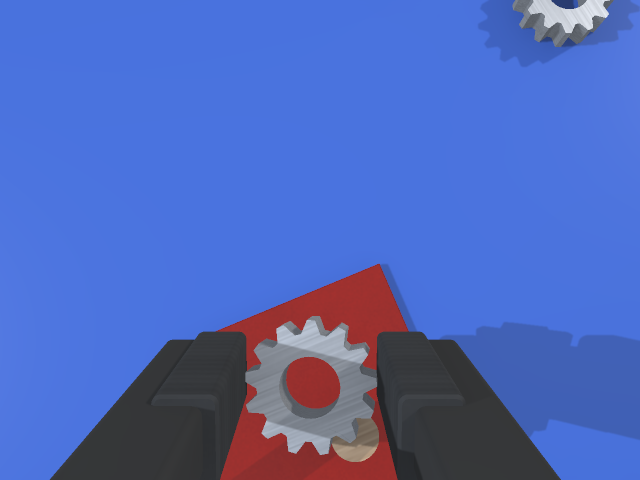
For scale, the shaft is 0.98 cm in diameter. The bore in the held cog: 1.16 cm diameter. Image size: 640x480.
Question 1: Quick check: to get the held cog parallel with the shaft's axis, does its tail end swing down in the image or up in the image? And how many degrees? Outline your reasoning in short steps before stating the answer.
Leading end at (314, 379)
10 mm back along its center line: (308, 389)
If it were straight, that would be at (314, 381)
The difference has a component of 8.3 px down in the image
At about 5.53 px/mm, that's 8.3 / 5.53 = 1.5 mm
Its tail end leans asin(1.5 / 10) = 9° that way, so its leading end points up in the image
Final answer: 9 deg up
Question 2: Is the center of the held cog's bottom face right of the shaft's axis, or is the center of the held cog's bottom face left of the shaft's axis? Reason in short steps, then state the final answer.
Leading end at (314, 379), shaft at (355, 436)
Gap along the axis ≈ 3.7 mm
Pushed straight on, it lands at (315, 378)
Its miss has a component of 39.8 px left
Scale that way ≈ 4.91 px/mm
Offset = 39.8 / 4.91 = 8.1 mm
Final answer: Left
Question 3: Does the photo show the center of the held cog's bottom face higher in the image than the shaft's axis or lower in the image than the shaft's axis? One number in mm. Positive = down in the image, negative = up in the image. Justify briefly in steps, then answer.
Leading end at (314, 379), shaft at (355, 436)
Gap along the axis ≈ 3.7 mm
Pushed straight on, it lands at (315, 378)
Its miss has a component of 58.0 px up in the image
Scale that way ≈ 5.05 px/mm
Offset = 58.0 / 5.05 = 11.5 mm
Final answer: -11.5
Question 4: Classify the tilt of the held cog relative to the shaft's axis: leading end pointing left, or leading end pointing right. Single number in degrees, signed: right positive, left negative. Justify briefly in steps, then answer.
Leading end at (314, 379)
10 mm back along its center line: (308, 389)
If it were straight, that would be at (314, 381)
The difference has a component of 6.2 px left
At about 5.41 px/mm, that's 6.2 / 5.41 = 1.1 mm
Its tail end leans asin(1.1 / 10) = 6° that way, so its leading end points right
Final answer: 6
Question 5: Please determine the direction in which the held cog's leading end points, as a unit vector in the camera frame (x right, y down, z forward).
[0.11, 0.02, 0.99]
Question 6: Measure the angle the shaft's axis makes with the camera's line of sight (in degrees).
7
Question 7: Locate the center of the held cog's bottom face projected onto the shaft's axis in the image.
(356, 439)
